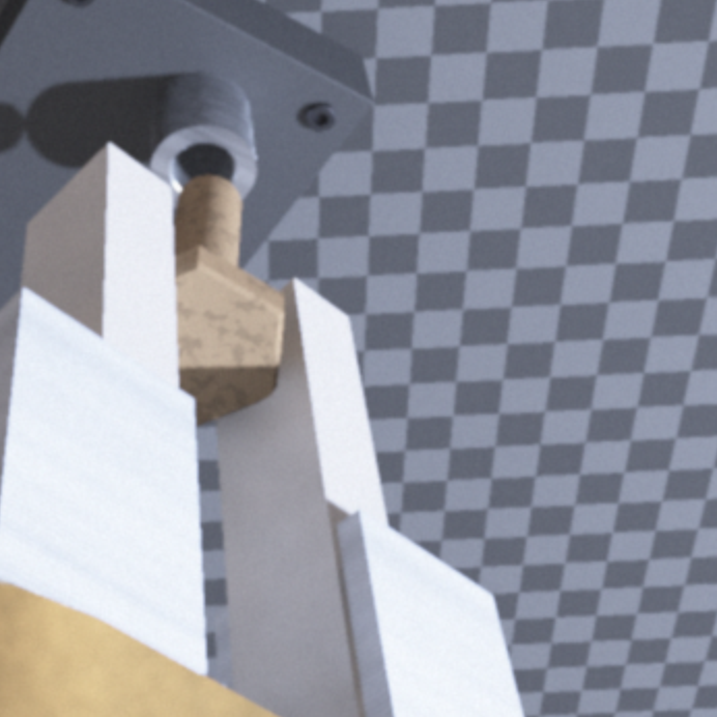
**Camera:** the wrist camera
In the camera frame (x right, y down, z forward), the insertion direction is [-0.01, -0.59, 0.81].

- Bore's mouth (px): (203, 170)
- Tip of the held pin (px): (209, 204)
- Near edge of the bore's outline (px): (201, 144)
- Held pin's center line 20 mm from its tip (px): (200, 283)
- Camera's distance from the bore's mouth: 19.0 cm
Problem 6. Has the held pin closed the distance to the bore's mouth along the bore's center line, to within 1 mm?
No
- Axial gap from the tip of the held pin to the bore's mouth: 9 mm
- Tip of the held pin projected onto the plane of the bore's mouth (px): (206, 166)
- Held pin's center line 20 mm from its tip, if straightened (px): (215, 302)
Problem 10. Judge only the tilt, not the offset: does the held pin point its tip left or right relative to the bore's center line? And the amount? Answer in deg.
5 degrees right
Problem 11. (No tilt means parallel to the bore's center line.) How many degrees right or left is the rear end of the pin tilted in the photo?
5° left.
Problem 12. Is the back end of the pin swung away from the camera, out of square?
No
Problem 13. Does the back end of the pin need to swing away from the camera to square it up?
Yes
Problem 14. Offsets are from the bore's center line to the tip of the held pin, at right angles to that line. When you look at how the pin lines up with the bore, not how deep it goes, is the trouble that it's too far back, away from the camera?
No
